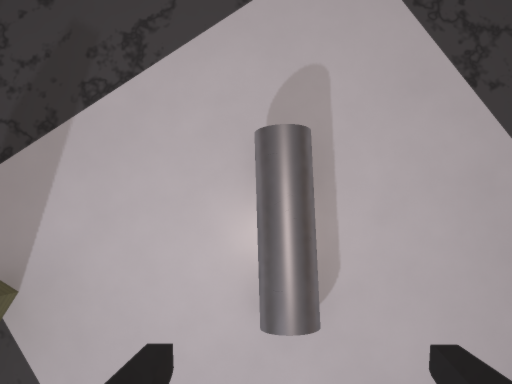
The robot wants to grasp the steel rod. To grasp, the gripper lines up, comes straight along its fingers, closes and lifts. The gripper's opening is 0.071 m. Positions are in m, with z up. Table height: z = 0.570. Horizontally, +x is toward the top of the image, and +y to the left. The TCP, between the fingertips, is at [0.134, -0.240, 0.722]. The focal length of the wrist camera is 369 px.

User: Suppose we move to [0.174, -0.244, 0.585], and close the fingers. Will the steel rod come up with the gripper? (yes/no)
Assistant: yes

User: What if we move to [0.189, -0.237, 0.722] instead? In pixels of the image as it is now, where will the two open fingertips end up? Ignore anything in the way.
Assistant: [166, 162] and [406, 160]

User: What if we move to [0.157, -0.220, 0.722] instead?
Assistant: [103, 270] and [351, 270]

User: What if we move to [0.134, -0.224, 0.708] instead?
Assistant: [133, 338] and [356, 339]
